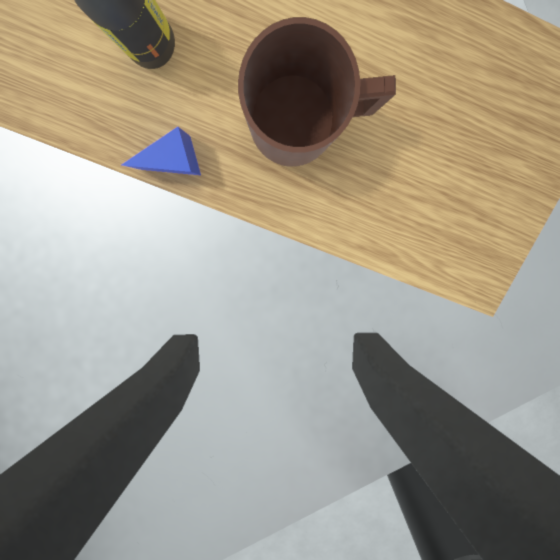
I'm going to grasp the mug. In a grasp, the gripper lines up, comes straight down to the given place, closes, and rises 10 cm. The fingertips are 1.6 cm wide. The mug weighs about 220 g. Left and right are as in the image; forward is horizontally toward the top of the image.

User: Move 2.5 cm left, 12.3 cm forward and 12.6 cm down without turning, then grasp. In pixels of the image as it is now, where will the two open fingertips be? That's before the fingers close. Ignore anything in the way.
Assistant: [193, 97] and [280, 97]

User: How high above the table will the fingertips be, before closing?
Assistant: 8.2 cm

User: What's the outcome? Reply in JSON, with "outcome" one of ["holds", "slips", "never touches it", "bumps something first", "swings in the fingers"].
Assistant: {"outcome": "holds"}
